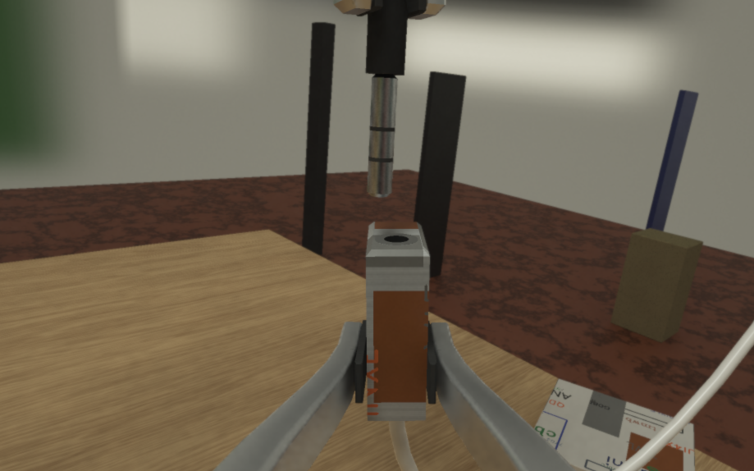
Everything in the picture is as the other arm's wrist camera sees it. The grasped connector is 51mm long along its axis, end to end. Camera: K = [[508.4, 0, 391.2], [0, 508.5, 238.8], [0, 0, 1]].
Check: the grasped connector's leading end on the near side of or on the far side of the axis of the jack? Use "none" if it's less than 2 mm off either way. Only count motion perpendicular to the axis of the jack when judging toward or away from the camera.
none
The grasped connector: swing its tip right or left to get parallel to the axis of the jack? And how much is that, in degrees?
2.8° right
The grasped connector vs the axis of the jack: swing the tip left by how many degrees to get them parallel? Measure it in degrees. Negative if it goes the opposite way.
-2.8
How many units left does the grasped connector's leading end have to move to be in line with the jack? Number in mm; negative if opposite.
-5
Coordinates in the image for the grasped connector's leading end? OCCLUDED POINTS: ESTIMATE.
(379, 195)
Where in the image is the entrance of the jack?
(396, 239)
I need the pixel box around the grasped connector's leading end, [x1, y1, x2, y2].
[370, 193, 387, 197]
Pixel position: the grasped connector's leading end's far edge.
(379, 194)
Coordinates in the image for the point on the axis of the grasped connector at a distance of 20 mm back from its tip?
(382, 116)
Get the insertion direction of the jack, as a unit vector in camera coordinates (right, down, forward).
[0.00, 0.96, 0.28]
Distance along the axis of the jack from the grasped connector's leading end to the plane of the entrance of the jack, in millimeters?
12 mm
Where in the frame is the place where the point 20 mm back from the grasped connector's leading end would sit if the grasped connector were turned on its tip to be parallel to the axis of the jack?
(379, 116)
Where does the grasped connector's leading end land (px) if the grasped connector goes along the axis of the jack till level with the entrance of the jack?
(379, 239)
